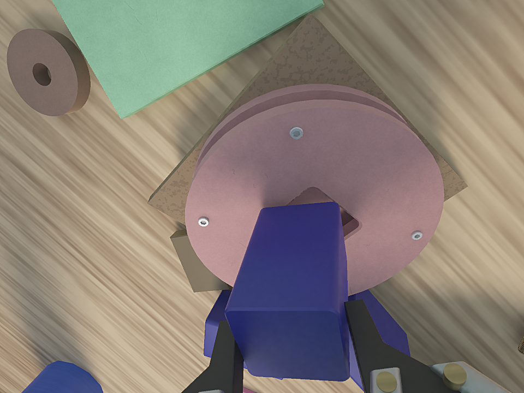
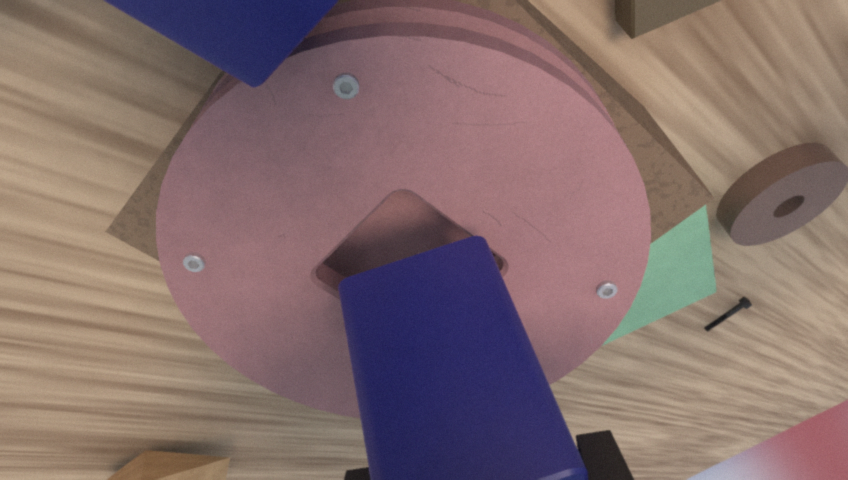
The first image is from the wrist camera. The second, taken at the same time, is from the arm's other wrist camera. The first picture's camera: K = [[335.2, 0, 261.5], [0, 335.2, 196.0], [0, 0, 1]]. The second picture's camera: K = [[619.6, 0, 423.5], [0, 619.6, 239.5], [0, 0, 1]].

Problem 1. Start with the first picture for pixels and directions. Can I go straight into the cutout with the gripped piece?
Not yet. Tilt the gripped piece's rear end 11 degrees right and 8 degrees away from the camera, pivoting on its tip. Roll it 34 degrees counterclockwise, as seen from its rear end. Shift the gripped piece 3.0 mm right and 3.2 mm away from the camera. Then push it straight in.
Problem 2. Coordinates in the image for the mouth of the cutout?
x=310, y=228
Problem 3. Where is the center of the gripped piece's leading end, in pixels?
x=304, y=236
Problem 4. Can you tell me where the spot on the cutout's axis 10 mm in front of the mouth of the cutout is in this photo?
x=313, y=245
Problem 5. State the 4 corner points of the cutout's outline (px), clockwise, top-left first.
x=258, y=231, x=312, y=186, x=362, y=225, x=308, y=263
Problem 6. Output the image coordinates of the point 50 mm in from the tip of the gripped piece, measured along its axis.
x=288, y=346
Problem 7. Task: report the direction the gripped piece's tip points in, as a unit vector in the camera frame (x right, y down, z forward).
[0.19, -0.52, 0.83]
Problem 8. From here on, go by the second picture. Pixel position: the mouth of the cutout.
x=409, y=272
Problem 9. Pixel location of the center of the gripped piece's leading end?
x=426, y=302
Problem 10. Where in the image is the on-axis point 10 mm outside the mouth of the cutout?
x=409, y=303
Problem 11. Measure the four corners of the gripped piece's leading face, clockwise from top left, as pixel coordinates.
x=337, y=280, x=481, y=233, x=501, y=320, x=379, y=361
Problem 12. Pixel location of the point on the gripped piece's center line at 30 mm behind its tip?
x=463, y=425
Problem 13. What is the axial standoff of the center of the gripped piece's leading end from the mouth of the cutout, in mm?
7.0 mm
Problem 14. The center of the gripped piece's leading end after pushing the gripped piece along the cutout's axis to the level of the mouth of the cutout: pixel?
x=425, y=280
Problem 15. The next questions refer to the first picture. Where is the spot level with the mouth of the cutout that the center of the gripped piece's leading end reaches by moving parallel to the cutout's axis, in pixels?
x=302, y=224
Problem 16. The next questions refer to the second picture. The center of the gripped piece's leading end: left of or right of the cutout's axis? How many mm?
Right, 3.6 mm
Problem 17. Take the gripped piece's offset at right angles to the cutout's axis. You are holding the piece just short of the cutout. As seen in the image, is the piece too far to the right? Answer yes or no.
Yes
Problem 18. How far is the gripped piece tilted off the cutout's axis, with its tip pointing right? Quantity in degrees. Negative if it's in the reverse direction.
-12
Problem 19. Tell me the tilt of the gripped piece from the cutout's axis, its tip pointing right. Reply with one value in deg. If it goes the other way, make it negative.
-12
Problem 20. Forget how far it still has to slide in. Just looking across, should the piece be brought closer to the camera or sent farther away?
closer
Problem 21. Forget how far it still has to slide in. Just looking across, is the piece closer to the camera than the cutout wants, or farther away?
farther away
